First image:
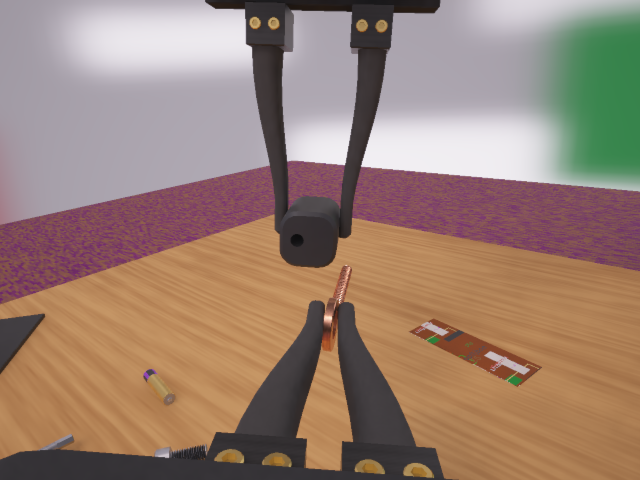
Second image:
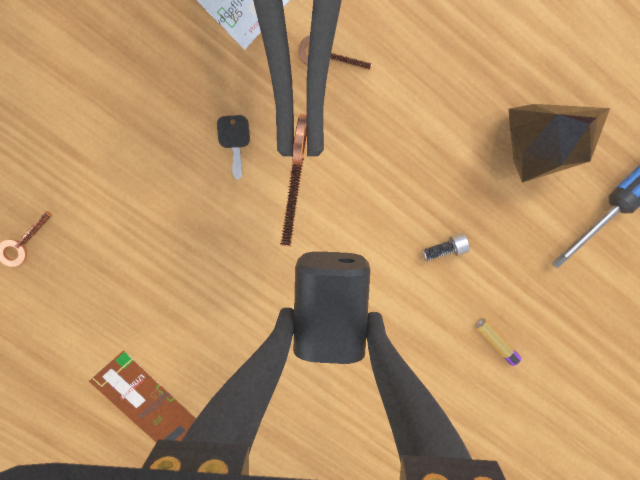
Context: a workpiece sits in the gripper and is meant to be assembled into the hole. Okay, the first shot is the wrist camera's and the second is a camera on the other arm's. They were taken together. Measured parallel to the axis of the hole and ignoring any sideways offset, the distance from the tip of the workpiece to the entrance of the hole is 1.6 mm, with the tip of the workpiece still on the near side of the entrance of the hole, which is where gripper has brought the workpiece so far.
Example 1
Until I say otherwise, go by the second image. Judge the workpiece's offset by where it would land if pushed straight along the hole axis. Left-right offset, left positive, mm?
22.8 mm
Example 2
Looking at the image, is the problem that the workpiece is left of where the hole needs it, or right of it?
It's left of it.
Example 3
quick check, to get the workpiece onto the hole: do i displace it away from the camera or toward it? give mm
toward the camera, 12.8 mm
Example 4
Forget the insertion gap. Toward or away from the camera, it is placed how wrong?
Too far away from the camera
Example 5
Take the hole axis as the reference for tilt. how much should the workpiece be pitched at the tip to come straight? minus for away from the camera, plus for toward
-9°
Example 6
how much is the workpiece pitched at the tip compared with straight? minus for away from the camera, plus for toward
+9°
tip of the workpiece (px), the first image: [346, 269]
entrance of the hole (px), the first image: [297, 240]
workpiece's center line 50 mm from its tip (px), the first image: [326, 340]
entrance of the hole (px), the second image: [346, 260]
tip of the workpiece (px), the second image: [285, 245]
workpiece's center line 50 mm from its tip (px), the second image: [304, 115]
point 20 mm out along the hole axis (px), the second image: [349, 205]
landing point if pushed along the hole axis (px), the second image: [285, 249]
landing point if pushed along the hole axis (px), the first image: [347, 268]
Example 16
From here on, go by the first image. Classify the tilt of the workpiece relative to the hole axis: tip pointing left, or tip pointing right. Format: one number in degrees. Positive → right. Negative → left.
4
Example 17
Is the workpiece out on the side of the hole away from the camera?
Yes
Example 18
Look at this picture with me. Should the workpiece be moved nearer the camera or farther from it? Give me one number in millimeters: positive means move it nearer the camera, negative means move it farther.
+7.1 mm
